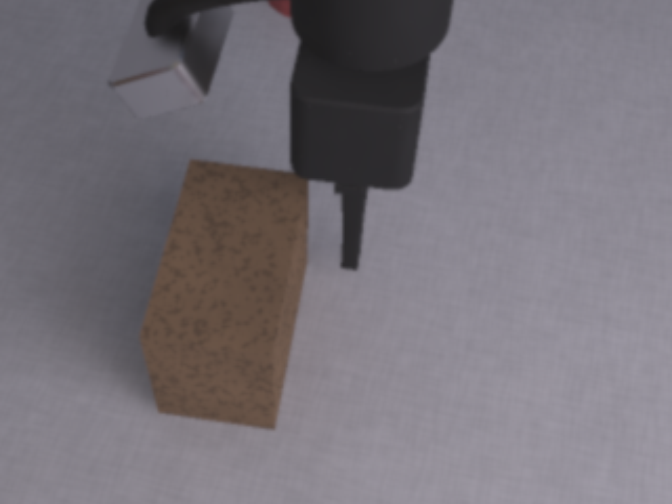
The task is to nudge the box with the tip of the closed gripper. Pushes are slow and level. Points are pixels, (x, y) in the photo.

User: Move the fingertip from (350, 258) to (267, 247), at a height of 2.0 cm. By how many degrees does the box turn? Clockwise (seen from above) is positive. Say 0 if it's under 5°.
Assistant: -19
